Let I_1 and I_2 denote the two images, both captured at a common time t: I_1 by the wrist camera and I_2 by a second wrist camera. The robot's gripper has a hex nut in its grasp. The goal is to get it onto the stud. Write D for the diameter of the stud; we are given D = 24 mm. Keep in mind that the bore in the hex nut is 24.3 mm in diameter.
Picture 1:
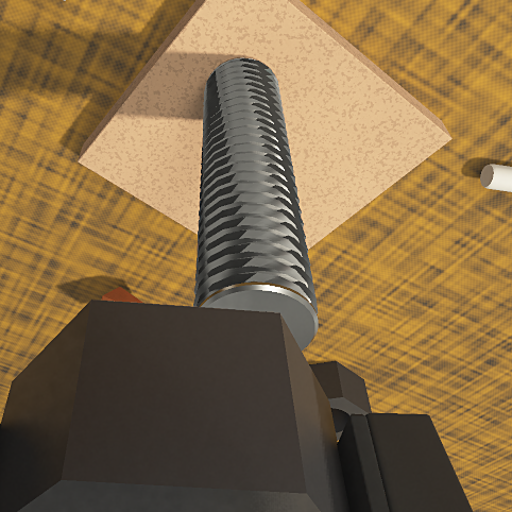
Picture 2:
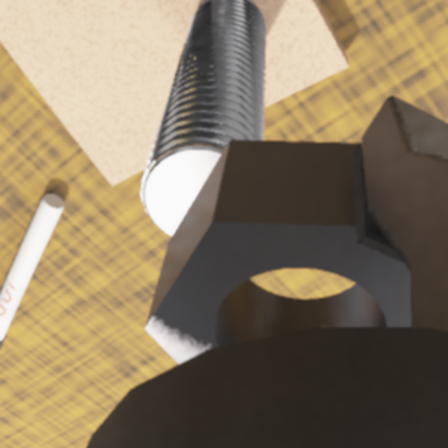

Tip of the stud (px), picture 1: (255, 329)
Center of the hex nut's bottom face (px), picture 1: (172, 389)
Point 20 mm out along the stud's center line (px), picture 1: (261, 431)
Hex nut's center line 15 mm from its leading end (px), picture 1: (169, 505)
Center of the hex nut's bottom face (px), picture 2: (304, 243)
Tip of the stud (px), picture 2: (201, 199)
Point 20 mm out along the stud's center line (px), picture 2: (191, 265)
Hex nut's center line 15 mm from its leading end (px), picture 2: (301, 307)
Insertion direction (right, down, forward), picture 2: [-0.06, -0.63, 0.78]
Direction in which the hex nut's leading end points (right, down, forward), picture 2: [0.01, -0.64, 0.77]
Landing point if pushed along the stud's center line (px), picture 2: (300, 169)
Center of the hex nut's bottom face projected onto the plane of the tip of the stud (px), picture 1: (181, 271)
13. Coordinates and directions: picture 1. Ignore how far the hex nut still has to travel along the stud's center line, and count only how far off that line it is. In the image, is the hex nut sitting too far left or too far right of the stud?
Left
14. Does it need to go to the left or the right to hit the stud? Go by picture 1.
right
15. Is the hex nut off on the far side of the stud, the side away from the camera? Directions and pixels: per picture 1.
No
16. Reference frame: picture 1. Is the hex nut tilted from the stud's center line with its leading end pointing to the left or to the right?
Left
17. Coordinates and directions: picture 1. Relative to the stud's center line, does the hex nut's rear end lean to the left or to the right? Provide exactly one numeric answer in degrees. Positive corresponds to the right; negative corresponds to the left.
2
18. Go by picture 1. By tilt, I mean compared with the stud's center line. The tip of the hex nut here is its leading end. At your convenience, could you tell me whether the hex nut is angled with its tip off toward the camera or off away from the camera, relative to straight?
Toward
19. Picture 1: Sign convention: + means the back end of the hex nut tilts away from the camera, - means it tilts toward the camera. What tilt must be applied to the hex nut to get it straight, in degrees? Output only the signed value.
-3
